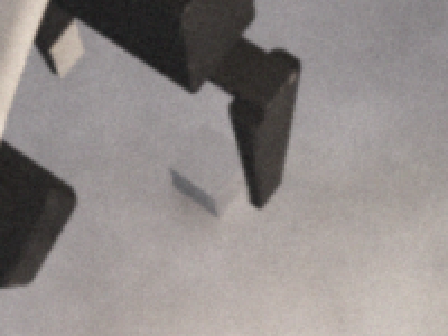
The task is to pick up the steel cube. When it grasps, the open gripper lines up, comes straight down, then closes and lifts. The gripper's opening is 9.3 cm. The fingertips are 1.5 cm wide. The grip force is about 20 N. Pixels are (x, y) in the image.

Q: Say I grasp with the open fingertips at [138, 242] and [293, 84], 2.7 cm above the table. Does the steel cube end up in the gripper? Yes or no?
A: No
